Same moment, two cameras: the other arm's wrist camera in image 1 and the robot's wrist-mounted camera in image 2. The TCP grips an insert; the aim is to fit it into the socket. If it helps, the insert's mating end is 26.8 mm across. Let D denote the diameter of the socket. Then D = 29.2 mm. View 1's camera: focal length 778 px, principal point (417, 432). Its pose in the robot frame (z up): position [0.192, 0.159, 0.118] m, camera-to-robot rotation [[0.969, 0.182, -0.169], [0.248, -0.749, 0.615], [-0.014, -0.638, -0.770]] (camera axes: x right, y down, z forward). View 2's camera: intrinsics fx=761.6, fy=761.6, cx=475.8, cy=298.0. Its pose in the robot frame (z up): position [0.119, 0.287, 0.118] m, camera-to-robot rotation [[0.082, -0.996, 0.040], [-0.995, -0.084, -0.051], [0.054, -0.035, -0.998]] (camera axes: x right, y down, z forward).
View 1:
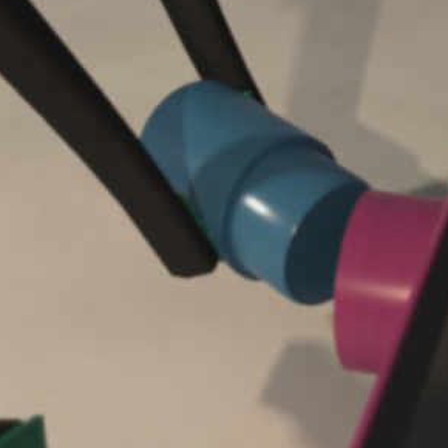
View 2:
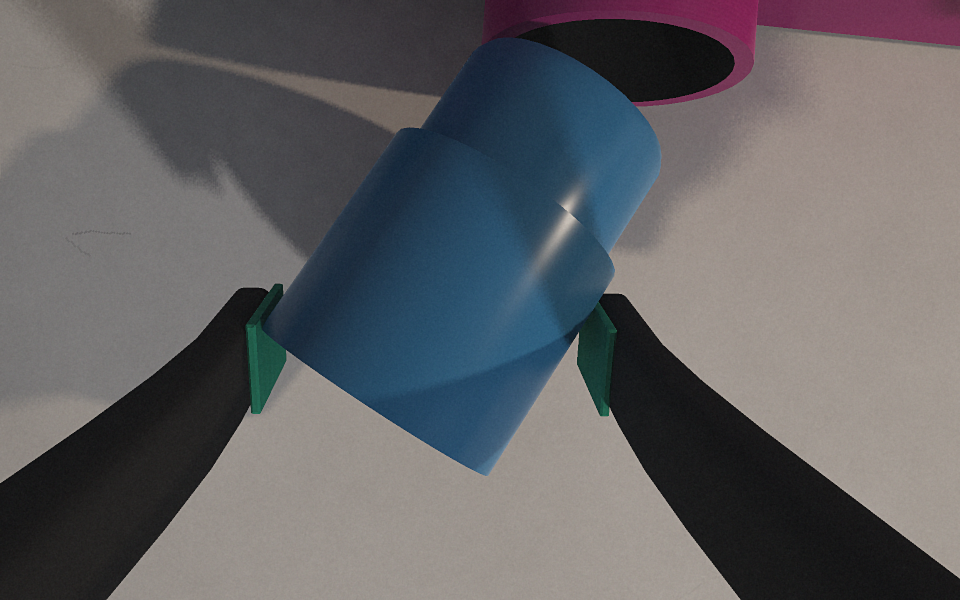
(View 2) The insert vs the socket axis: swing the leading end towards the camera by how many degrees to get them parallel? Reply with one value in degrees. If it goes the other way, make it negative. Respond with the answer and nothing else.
10
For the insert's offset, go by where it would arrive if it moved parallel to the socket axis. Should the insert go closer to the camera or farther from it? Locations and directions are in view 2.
Farther
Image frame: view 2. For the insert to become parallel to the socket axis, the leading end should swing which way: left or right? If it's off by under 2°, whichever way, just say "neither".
left
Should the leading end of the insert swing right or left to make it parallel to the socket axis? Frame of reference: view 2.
left
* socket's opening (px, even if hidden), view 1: (362, 282)
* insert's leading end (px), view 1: (335, 246)
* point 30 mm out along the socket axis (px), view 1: (214, 259)
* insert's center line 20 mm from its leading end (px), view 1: (266, 200)
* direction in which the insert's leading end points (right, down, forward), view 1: [0.73, 0.56, -0.39]
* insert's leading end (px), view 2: (568, 111)
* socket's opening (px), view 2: (613, 66)
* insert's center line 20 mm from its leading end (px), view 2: (478, 246)
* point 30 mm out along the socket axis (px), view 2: (595, 303)
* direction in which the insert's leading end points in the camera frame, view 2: [0.54, -0.83, 0.13]
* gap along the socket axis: 0.70 cm
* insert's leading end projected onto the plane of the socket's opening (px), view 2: (572, 54)
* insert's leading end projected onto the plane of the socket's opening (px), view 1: (370, 252)
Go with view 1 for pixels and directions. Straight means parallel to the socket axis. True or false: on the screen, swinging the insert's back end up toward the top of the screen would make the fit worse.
True
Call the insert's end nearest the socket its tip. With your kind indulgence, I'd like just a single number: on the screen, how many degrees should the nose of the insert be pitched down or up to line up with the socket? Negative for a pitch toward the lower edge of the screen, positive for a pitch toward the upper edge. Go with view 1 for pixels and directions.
+21°
